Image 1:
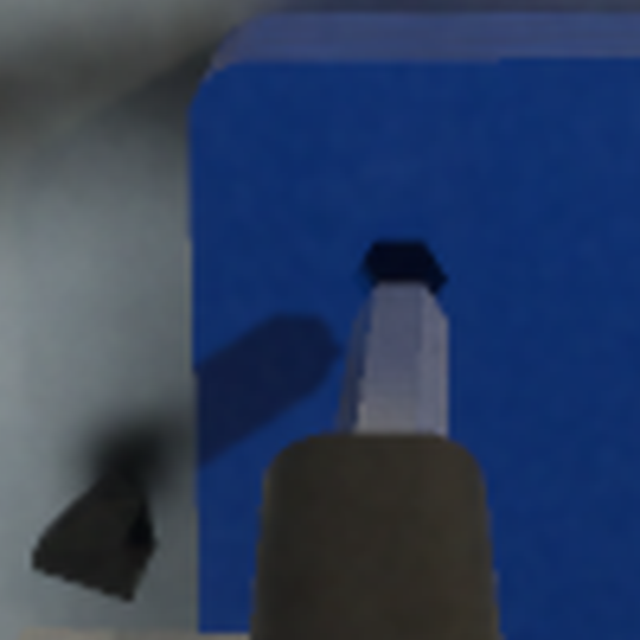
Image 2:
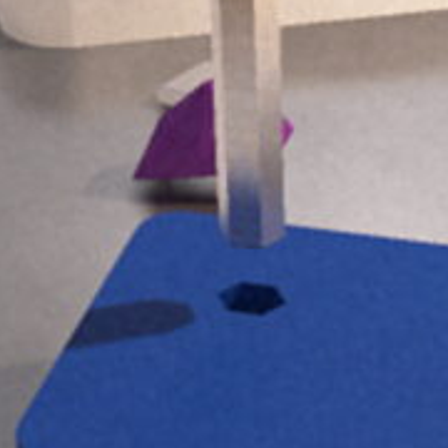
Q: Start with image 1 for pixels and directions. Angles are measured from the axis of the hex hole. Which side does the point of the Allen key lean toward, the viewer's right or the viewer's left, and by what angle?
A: The viewer's right, 2.5°
